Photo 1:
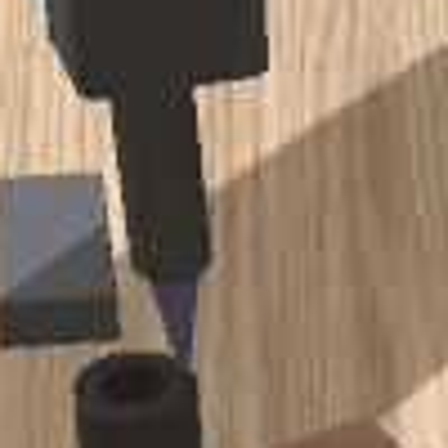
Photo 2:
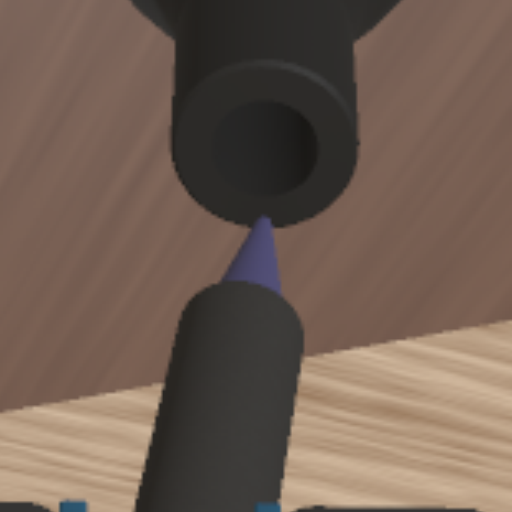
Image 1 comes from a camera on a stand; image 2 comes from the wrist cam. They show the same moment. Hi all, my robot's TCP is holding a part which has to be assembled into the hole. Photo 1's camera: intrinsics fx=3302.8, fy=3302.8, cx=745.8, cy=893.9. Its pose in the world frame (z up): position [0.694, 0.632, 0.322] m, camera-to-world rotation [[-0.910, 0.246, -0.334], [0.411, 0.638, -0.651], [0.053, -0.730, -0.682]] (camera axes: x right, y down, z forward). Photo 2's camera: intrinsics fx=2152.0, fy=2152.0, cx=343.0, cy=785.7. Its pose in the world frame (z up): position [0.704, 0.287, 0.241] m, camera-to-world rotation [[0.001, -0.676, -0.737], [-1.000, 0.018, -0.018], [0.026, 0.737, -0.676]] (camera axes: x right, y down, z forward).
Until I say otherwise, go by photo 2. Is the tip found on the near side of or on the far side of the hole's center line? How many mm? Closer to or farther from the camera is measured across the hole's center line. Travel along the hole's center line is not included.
far side, 6 mm
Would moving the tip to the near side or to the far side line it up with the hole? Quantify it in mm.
near side, 6 mm
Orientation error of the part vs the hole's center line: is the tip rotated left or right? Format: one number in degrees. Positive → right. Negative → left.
+6
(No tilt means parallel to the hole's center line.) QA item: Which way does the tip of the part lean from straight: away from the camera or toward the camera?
The tip leans 3° away from the camera.
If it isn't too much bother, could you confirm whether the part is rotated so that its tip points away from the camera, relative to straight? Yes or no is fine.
Yes
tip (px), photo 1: (184, 367)
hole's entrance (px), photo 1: (135, 383)
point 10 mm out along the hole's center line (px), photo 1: (129, 316)
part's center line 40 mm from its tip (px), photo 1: (152, 104)
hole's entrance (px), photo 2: (264, 149)
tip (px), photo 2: (263, 224)
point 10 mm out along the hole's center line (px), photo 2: (264, 217)
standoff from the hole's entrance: 1 mm
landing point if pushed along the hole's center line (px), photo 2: (263, 217)
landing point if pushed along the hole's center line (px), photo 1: (184, 375)
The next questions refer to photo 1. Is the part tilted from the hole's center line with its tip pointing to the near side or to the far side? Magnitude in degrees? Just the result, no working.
far side, 6 degrees
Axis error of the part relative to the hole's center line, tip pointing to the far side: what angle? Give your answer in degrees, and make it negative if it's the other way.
+6
